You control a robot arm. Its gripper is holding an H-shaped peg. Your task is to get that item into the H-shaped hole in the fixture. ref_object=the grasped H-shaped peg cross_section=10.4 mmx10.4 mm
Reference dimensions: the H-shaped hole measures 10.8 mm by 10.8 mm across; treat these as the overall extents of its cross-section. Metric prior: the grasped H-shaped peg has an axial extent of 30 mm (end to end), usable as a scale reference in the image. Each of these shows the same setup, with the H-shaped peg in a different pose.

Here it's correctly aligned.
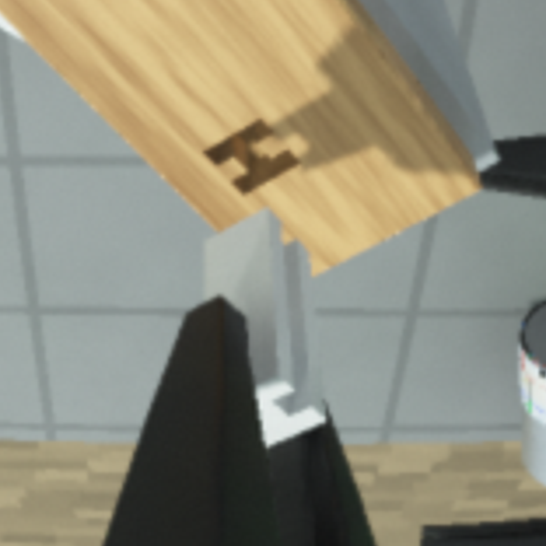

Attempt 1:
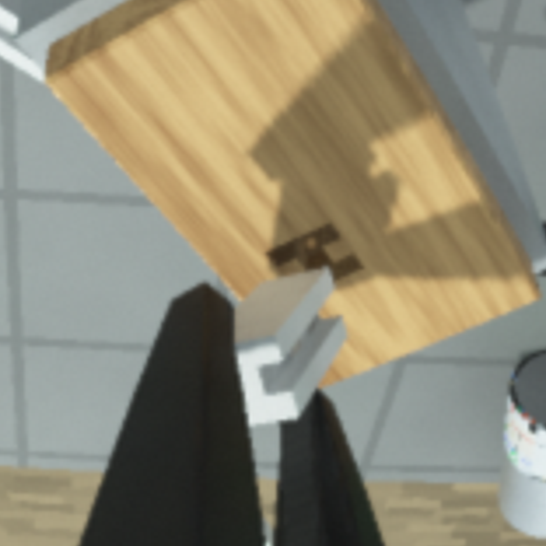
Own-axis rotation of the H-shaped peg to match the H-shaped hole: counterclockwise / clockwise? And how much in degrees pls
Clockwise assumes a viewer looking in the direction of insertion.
Counterclockwise, 10°
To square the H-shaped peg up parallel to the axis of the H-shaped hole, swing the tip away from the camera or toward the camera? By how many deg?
Toward, 31°
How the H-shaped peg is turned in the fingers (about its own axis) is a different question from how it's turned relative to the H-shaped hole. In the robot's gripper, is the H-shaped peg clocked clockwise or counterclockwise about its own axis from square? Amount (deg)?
Clockwise, 15°
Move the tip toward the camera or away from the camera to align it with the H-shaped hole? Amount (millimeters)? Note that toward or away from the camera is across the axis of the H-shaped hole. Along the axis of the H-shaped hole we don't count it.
Toward, 4 mm
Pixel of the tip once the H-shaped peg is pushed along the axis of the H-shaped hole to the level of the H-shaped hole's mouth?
(300, 279)
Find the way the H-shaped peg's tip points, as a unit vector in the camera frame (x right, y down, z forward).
[0.36, -0.24, 0.90]
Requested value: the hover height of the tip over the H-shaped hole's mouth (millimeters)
6 mm

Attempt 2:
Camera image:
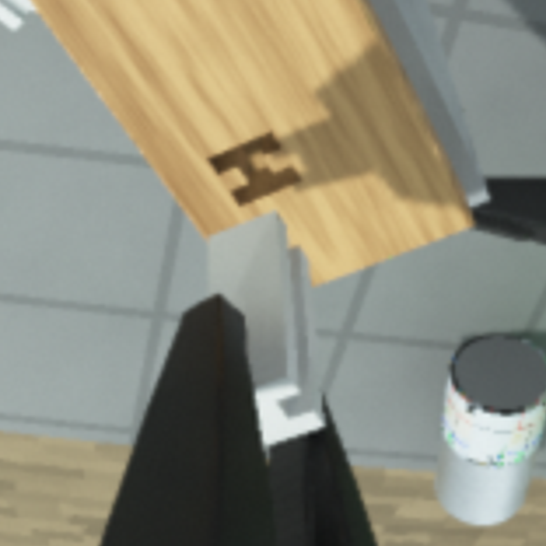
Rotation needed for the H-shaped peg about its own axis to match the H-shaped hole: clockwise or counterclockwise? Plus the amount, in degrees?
0°
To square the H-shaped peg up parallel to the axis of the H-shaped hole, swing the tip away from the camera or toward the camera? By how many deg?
Toward, 1°
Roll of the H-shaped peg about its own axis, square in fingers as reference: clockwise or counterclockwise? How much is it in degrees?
Clockwise, 8°
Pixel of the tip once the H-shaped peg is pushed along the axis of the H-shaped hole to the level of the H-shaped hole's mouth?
(254, 170)
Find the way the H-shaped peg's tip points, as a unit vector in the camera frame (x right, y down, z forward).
[0.04, -0.67, 0.74]
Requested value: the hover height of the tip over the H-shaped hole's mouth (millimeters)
17 mm

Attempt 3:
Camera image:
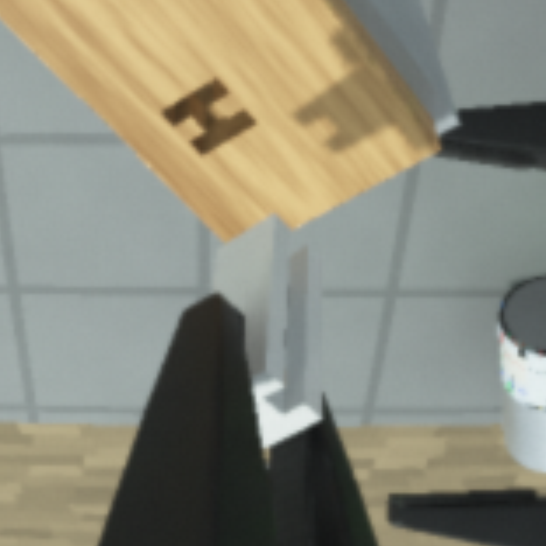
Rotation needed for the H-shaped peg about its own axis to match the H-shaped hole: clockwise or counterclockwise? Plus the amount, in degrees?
Clockwise, 6°
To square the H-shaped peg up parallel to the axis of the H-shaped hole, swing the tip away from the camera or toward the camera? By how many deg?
Toward, 3°
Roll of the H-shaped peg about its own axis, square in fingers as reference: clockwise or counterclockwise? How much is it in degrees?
Counterclockwise, 6°
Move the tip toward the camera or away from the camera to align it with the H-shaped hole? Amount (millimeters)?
Toward, 6 mm
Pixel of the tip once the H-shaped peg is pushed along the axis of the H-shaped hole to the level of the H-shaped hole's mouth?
(262, 144)
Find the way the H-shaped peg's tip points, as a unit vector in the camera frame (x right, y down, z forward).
[0.12, -0.63, 0.77]
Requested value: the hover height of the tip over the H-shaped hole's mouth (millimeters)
25 mm

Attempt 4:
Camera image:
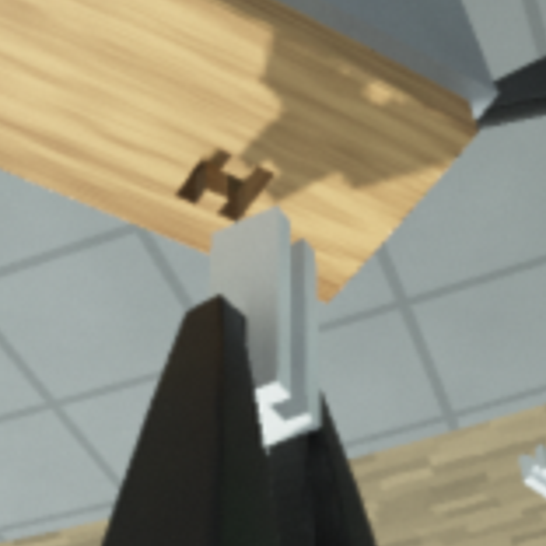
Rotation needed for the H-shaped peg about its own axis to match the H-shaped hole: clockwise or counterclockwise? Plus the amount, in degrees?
Counterclockwise, 27°
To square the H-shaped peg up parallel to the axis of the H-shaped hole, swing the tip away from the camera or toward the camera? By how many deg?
Away, 3°
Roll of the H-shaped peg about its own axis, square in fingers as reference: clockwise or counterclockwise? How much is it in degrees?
Clockwise, 4°
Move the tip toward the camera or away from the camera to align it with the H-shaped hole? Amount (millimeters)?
Toward, 1 mm
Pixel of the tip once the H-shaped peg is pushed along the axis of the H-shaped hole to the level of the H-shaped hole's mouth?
(260, 188)
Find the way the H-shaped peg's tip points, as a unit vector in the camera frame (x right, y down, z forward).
[0.08, -0.71, 0.70]
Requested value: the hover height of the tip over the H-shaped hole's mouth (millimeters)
12 mm

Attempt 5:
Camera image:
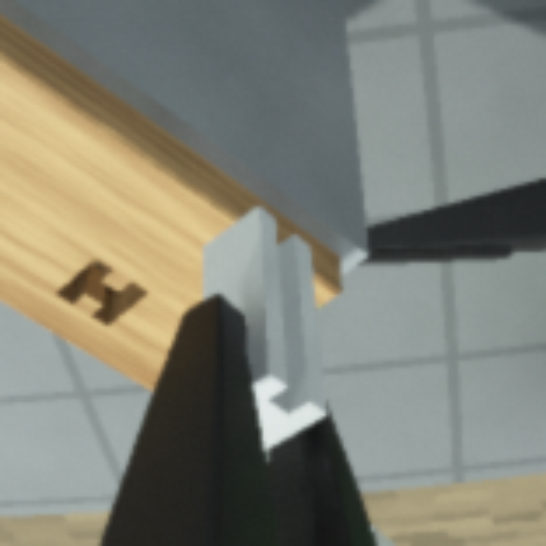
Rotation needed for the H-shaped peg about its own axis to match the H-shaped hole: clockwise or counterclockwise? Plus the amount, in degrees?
Counterclockwise, 4°
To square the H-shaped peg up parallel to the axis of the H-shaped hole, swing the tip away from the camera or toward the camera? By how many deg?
0°
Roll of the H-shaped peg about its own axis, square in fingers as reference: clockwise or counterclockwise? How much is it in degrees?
Counterclockwise, 8°
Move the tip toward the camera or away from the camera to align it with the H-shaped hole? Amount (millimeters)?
Away, 22 mm
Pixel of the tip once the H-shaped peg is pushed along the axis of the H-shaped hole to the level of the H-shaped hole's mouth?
(257, 203)
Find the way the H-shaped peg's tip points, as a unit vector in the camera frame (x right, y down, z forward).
[0.03, -0.68, 0.74]
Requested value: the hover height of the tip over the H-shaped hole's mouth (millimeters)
9 mm
